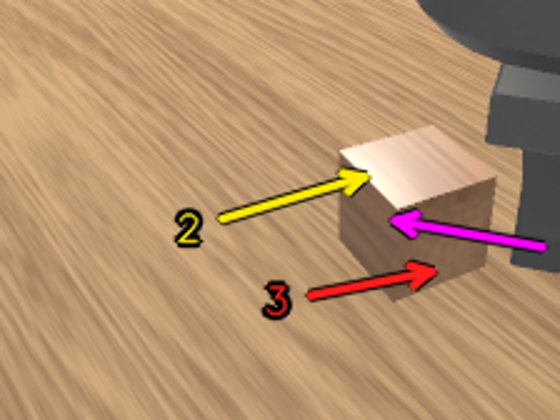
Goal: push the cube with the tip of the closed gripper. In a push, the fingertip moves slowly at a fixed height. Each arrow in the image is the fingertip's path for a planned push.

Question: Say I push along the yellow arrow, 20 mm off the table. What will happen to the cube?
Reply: It slides, and turns clockwise by about 30° (seen from above).
